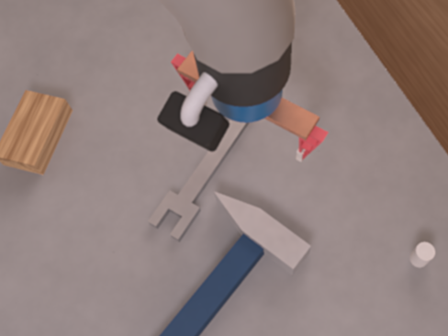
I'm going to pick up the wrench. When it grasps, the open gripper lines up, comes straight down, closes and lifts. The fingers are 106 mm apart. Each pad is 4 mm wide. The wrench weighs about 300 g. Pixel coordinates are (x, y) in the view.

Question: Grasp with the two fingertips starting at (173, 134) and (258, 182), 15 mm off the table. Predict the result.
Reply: The fingers miss it, and close on air.
